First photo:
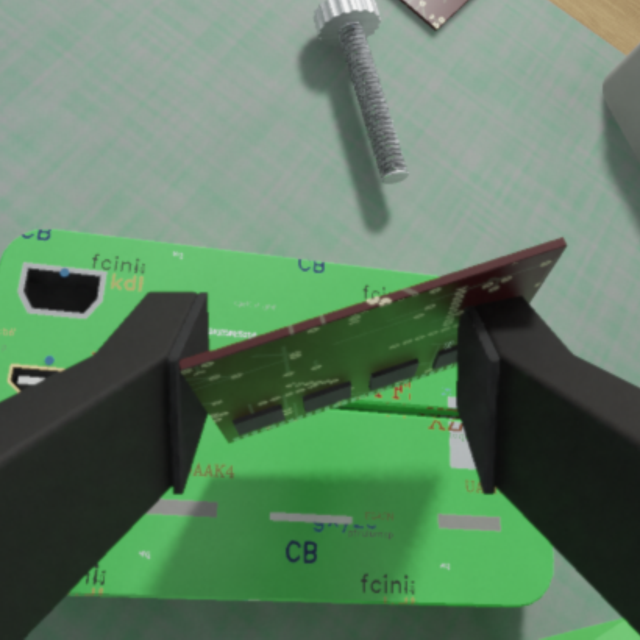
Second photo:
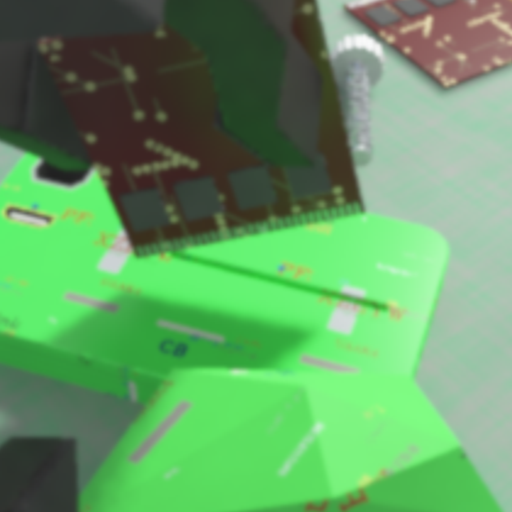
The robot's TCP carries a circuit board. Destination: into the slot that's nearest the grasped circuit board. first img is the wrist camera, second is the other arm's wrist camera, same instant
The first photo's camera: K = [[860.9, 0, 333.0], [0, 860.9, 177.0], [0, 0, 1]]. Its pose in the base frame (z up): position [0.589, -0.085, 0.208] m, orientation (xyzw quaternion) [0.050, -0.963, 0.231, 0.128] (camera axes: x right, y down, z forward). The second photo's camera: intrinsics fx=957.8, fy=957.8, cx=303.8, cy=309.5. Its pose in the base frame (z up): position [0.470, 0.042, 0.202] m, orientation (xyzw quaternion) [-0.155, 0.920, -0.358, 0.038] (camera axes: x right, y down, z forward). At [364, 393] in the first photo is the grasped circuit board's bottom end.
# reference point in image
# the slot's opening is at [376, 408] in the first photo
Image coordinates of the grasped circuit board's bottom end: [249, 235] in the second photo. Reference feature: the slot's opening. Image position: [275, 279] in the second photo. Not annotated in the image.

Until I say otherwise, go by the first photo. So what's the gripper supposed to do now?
Tilt the circuit board's back end 16 deg to the right, pivoting on its leading end. Roll it 20 deg clockwise, as seen from its back end. Shift the circuit board 7.5 mm to the right. Then guide it straight in.
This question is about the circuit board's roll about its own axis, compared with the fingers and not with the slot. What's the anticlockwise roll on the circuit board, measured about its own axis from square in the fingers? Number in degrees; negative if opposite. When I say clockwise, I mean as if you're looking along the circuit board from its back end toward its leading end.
18
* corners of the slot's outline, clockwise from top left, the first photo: [248, 393], [495, 413], [496, 422], [248, 402]
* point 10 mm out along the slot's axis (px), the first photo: [390, 399]
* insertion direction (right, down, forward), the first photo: [-0.27, 0.43, 0.86]
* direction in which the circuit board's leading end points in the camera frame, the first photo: [0.00, 0.44, 0.90]
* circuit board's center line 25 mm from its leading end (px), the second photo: [223, 158]
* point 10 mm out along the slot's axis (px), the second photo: [276, 253]
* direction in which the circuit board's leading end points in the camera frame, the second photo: [0.22, 0.70, 0.68]
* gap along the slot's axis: 14.5 mm
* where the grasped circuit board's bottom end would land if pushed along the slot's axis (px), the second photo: [249, 274]
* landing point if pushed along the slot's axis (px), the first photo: [346, 407]
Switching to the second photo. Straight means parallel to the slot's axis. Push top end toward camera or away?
toward
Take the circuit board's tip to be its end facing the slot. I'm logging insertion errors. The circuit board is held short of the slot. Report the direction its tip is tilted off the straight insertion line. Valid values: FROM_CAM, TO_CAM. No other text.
TO_CAM
